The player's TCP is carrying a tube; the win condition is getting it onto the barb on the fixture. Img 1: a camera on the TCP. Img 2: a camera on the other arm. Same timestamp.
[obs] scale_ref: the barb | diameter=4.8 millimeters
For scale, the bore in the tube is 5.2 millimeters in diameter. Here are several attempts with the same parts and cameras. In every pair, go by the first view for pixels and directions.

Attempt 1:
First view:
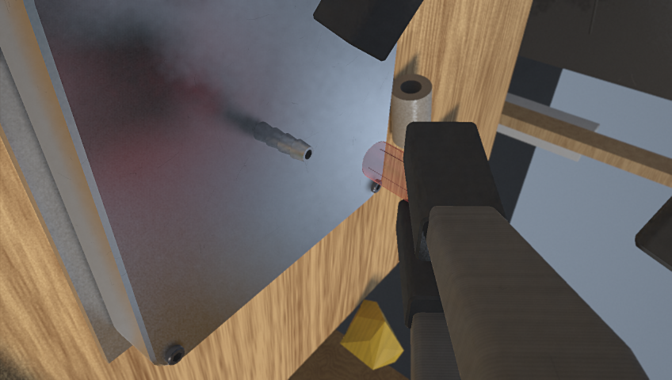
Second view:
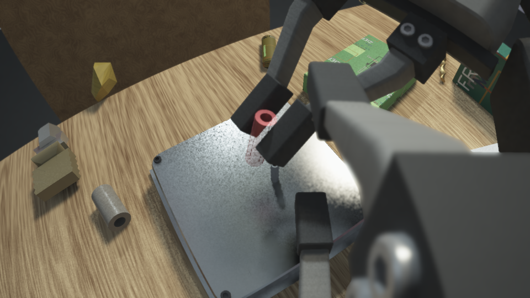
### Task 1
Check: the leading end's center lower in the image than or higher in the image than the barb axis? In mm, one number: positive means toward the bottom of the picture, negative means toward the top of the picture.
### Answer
-5.6
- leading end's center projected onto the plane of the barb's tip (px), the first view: (337, 141)

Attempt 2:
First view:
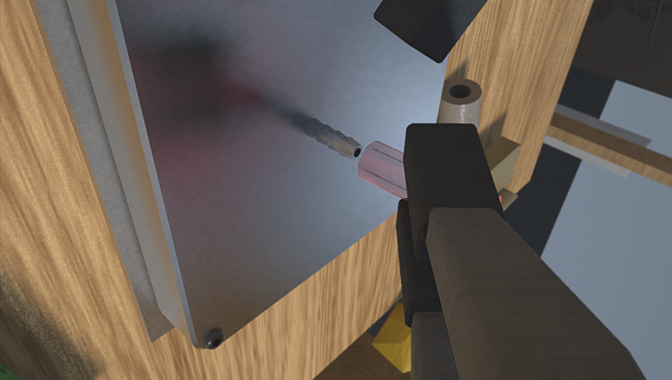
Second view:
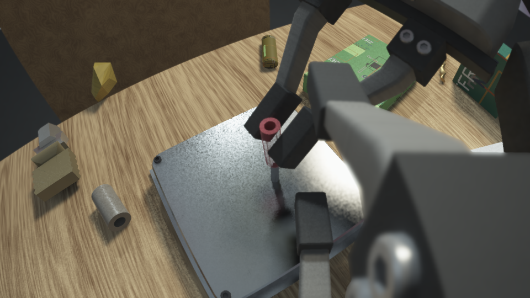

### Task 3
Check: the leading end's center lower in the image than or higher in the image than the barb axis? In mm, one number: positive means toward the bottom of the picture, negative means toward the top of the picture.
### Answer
0.0
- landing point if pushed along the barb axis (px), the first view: (357, 152)

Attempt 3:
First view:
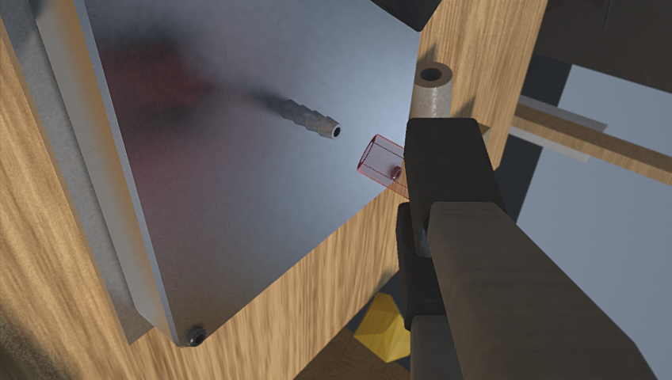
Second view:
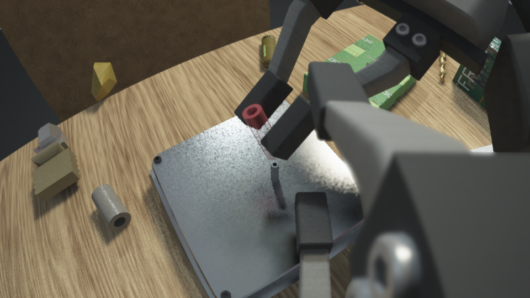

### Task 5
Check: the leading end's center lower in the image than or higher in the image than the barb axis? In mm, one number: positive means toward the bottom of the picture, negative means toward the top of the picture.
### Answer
1.2
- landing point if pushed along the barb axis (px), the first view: (335, 137)

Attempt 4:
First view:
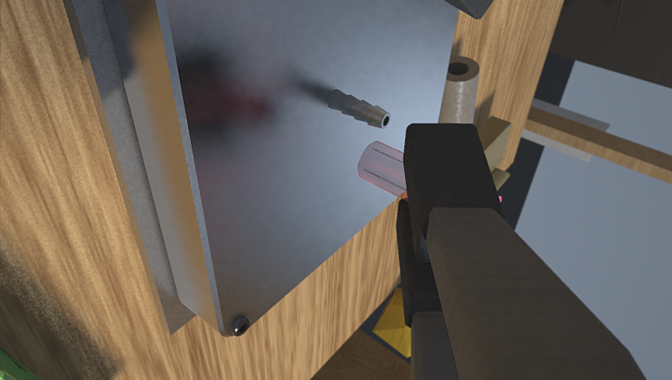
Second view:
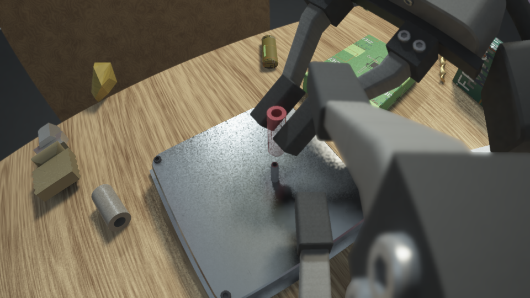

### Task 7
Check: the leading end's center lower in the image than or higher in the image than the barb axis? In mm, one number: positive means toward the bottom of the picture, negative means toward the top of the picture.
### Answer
9.2
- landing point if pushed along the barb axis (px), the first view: (368, 159)

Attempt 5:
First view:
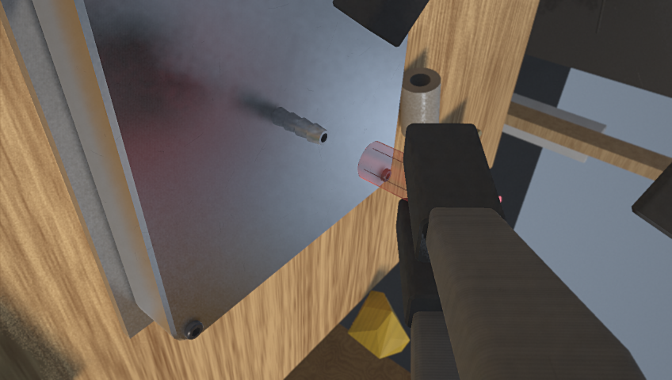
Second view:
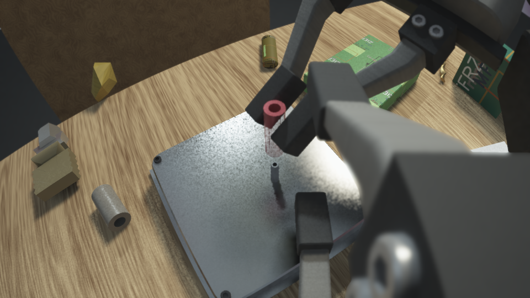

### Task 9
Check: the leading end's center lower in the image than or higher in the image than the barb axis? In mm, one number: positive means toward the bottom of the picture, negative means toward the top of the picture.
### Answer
0.0
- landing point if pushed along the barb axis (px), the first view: (324, 137)
